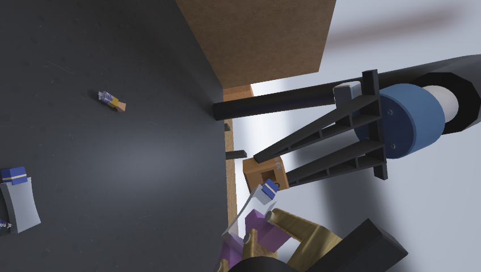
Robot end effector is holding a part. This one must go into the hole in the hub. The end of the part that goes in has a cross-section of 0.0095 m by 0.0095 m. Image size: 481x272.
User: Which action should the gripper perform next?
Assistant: Tilt the part's back end 29 degrees right, pivoting on its tip. Roll it 36 degrees clockwise, as seen from its back end. Move the part 0.7 mm right and 4.5 mm away from the camera. Then push it straight in.
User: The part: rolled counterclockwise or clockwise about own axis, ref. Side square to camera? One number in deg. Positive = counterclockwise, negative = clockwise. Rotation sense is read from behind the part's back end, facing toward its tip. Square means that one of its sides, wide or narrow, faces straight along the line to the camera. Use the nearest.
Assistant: -16
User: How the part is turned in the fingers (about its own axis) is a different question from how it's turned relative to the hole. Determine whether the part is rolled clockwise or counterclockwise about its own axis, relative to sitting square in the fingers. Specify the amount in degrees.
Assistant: 3 degrees clockwise
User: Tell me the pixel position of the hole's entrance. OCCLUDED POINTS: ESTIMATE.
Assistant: (268, 177)
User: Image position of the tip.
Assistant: (270, 185)
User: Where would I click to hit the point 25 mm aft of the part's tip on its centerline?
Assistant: (256, 209)
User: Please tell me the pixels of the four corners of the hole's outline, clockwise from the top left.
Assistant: (260, 172), (273, 169), (276, 181), (263, 184)
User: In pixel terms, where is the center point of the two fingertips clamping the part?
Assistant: (244, 229)
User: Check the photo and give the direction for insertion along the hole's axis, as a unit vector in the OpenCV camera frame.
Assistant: [0.00, -0.28, 0.96]
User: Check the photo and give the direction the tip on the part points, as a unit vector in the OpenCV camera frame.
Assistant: [0.46, -0.39, 0.80]
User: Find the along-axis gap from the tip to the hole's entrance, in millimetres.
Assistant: 20.6
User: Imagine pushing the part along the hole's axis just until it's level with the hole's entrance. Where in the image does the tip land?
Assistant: (266, 172)
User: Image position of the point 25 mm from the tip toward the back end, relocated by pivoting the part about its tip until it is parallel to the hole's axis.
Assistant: (276, 207)
